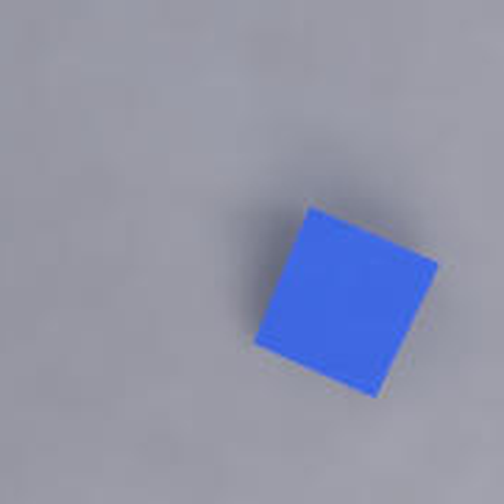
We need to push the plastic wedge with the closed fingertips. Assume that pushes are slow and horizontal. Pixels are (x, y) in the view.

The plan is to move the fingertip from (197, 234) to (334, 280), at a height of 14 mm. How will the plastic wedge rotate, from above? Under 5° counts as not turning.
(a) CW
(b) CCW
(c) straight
c
